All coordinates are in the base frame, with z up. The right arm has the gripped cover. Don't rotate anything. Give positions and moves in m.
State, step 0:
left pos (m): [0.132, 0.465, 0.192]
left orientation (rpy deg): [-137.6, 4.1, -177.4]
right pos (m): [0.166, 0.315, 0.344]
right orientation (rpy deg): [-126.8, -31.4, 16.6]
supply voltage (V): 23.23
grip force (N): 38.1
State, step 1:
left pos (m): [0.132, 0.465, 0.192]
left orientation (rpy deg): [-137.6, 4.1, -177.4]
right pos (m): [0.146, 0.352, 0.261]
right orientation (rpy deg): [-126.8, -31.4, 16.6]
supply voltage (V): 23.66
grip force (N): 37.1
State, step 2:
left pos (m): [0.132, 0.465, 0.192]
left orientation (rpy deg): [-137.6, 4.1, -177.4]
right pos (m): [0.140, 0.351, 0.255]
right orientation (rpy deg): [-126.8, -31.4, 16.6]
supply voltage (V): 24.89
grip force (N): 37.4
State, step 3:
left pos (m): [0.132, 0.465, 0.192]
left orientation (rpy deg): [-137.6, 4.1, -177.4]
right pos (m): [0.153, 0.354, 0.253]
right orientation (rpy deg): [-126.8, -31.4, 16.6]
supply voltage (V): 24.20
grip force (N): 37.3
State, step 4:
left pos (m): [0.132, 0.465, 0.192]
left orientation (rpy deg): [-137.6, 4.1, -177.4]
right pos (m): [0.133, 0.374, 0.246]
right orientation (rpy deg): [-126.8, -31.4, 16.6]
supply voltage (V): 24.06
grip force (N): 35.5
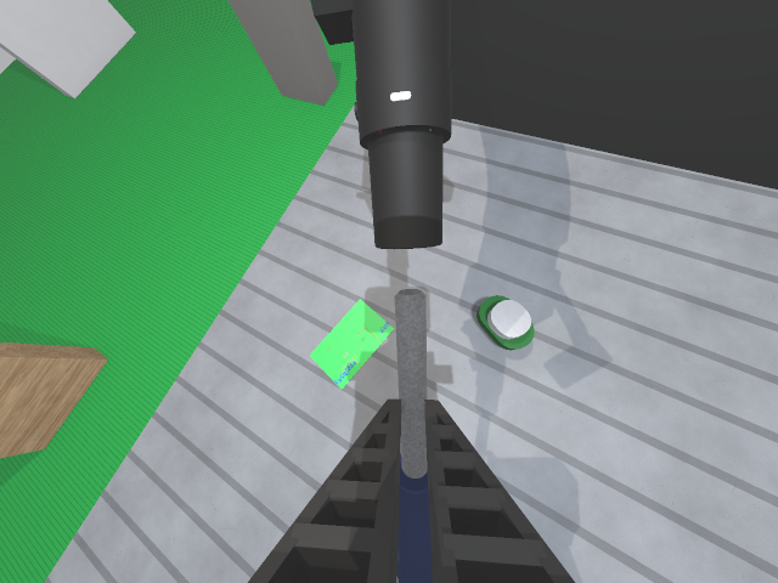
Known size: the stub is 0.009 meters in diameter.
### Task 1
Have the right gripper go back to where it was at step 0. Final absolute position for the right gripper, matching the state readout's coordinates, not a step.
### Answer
[0.166, 0.315, 0.344]

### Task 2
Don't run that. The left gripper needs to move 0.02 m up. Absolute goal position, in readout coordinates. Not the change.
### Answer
[0.132, 0.465, 0.212]
